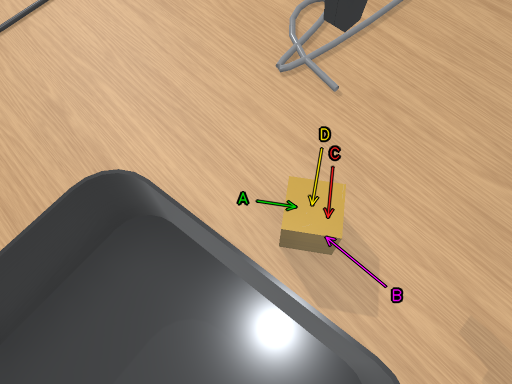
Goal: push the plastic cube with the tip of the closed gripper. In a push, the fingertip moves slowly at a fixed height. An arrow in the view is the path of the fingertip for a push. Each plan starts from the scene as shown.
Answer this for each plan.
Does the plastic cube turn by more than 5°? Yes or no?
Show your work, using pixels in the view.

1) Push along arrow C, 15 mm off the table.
Center of mass: (310, 216)
Path: (332, 167) to (328, 217)
Looking along the push, its line passes 12 mm left of the center of mass.
Pushing on the left turns it clockwise.
Answer: Yes

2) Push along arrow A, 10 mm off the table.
Center of mass: (310, 216)
Path: (257, 201) to (295, 206)
Looking along the push, its line passes 10 mm left of the center of mass.
Pushing on the left turns it clockwise.
Answer: Yes
